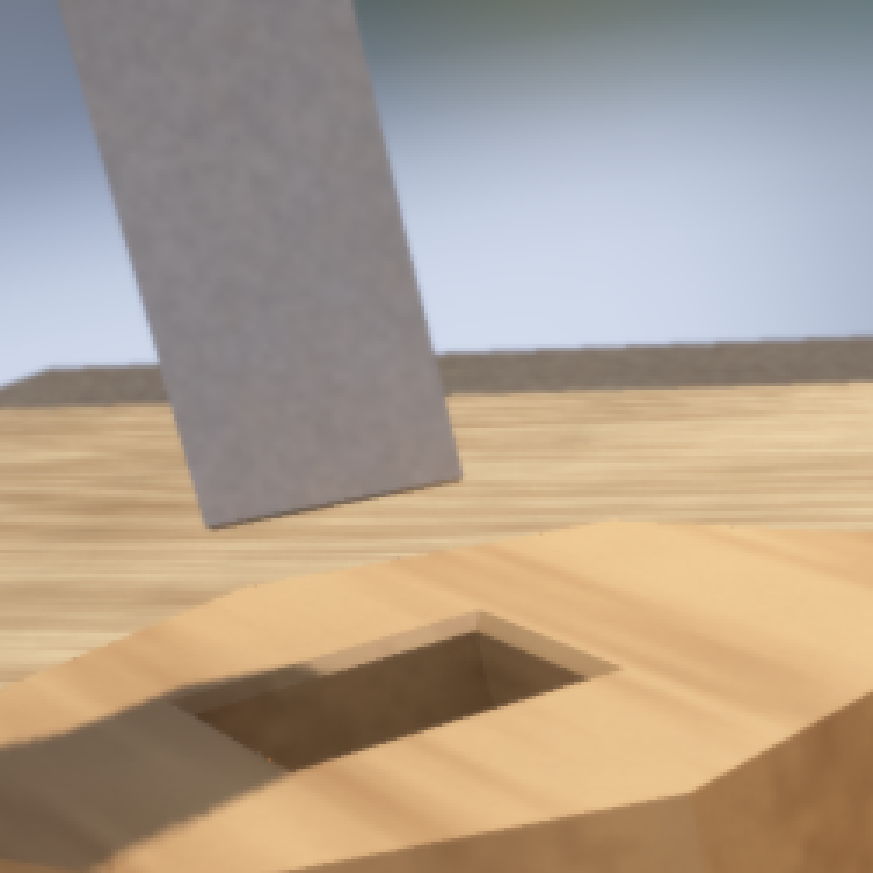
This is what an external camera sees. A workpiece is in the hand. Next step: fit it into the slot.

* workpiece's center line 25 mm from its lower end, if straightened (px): (240, 113)
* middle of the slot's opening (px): (391, 685)

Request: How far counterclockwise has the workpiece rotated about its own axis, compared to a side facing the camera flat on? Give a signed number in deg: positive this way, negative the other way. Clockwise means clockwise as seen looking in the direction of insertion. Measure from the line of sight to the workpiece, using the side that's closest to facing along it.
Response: -1.4

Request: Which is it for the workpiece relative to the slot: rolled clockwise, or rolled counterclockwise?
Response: clockwise

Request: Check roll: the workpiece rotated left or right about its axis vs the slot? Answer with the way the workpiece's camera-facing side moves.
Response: left

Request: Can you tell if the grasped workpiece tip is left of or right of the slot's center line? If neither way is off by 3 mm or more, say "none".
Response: none

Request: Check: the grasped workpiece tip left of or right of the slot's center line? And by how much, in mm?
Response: left, 0.5 mm
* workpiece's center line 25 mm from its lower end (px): (238, 113)

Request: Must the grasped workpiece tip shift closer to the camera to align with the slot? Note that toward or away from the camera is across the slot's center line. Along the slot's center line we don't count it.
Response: yes

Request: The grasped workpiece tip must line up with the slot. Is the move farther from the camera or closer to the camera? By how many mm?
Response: closer, 6.3 mm
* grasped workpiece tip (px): (332, 480)
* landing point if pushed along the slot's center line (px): (379, 664)
